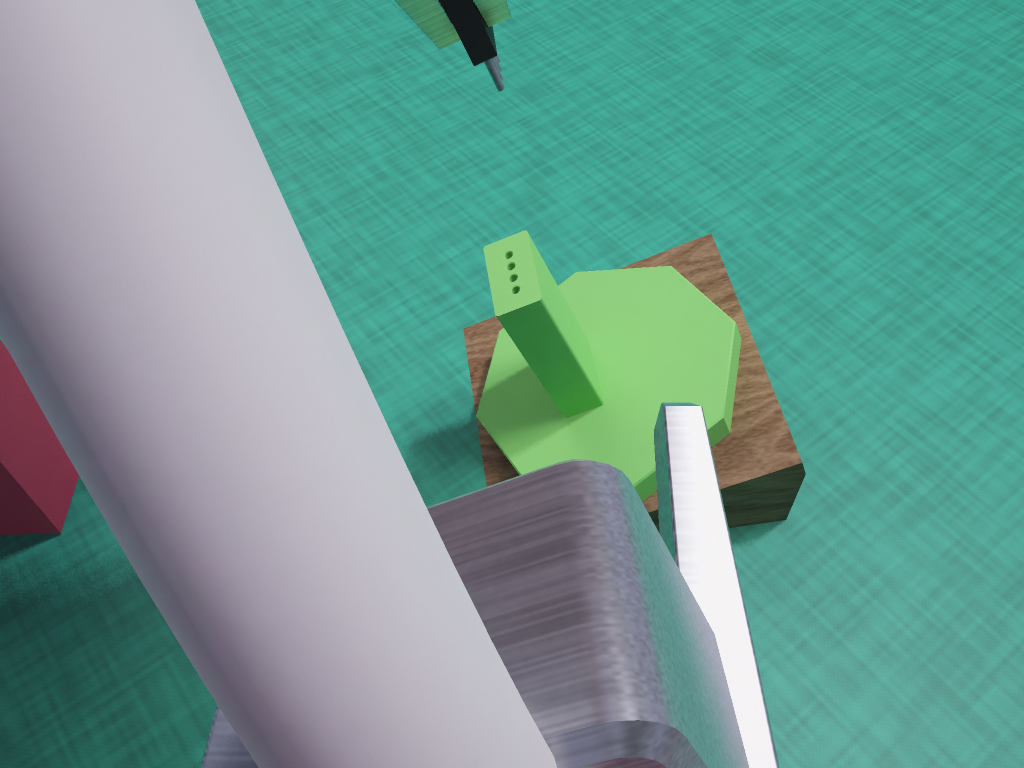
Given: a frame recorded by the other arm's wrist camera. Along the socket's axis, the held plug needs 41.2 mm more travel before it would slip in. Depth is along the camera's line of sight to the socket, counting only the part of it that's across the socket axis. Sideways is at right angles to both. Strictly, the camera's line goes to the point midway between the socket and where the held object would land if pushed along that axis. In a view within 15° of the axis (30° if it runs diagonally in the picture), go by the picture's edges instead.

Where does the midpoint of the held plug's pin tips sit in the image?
(499, 75)

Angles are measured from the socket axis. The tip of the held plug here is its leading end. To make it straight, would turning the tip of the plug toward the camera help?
No

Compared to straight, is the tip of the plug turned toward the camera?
Yes

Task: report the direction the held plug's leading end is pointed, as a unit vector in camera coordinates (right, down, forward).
[0.39, 0.63, 0.67]

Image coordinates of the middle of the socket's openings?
(511, 272)

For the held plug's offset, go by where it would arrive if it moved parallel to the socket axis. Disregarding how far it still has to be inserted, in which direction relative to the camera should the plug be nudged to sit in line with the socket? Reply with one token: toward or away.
toward

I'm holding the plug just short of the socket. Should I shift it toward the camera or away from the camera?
I should shift it toward the camera.

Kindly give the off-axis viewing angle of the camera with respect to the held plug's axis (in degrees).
64.5

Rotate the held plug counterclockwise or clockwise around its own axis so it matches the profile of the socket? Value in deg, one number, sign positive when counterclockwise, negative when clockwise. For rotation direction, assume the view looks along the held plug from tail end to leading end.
-0.1

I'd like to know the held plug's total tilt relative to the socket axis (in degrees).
8.6
